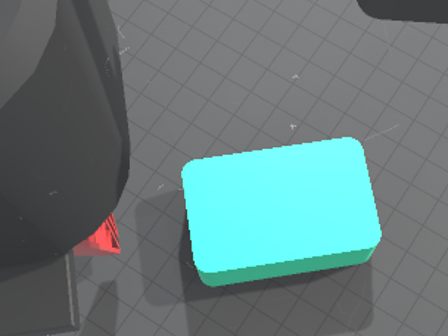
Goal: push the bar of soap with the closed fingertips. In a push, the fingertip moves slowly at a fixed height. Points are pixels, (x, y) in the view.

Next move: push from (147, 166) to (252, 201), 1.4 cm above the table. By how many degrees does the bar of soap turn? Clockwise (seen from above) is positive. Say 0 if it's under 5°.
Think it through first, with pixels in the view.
In the view, it goes mostly right.
The center of mass is at (279, 213).
The push's line passes through the center of mass.
Pushing right, through the center of mass, slides it with almost no turn.
Answer: 0
